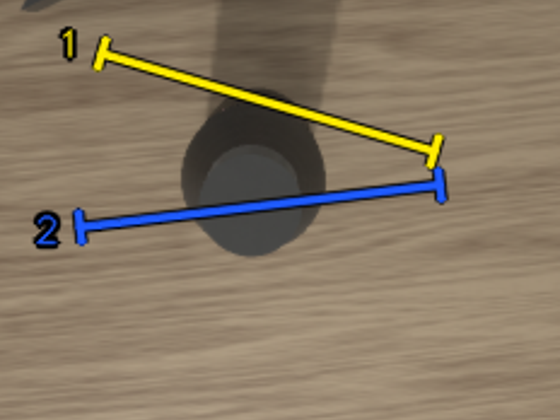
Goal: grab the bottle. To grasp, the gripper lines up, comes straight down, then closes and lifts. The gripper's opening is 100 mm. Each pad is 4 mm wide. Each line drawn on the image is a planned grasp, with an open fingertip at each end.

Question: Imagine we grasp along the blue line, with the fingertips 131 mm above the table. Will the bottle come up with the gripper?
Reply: Yes.
